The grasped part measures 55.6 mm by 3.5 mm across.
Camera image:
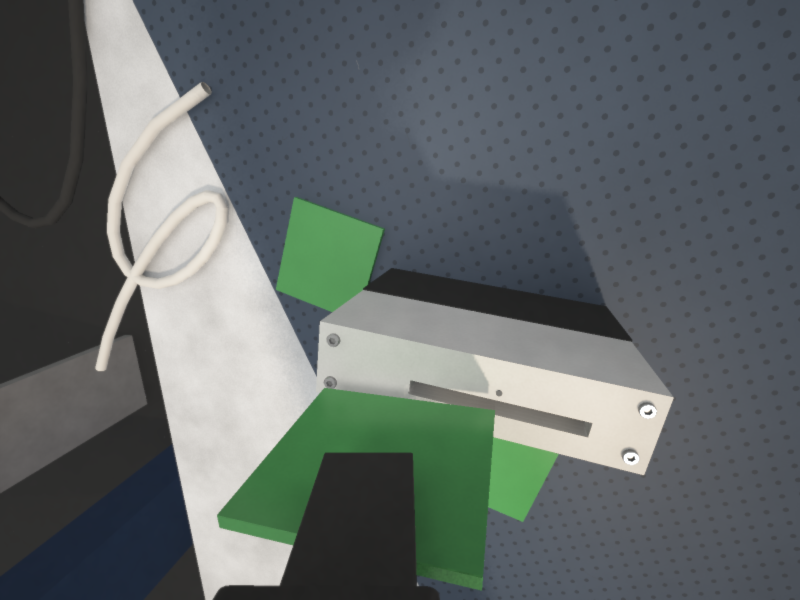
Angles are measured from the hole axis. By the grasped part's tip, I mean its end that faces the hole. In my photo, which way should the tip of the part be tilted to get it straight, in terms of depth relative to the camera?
Away from the camera
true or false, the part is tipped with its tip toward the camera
true
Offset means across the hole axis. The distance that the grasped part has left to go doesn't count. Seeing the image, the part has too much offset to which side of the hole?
The left
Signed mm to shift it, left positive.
-27.8 mm
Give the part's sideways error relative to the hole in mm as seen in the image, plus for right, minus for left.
-27.8 mm
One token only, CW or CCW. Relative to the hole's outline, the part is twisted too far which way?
CCW
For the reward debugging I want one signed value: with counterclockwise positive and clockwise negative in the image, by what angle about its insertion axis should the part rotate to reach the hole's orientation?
-7°
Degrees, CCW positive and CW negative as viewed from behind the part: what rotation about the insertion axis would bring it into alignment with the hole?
-7°
